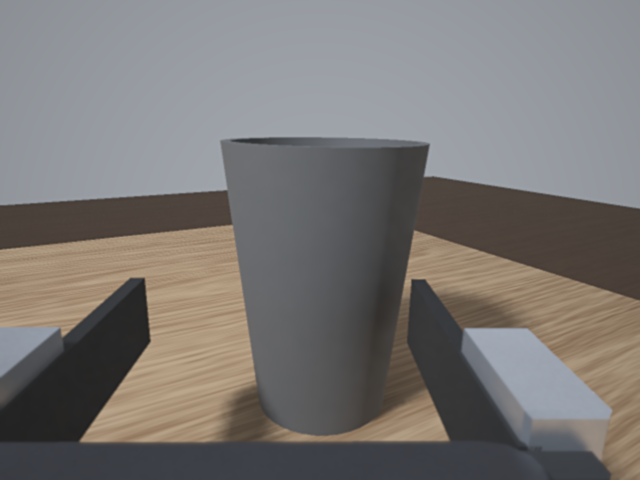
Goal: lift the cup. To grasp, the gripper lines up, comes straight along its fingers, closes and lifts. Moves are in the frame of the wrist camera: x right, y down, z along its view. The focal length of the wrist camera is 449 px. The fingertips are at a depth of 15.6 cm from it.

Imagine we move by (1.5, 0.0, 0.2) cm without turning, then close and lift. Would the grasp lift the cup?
No.

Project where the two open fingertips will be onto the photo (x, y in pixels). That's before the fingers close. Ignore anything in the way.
(194, 307) and (450, 308)
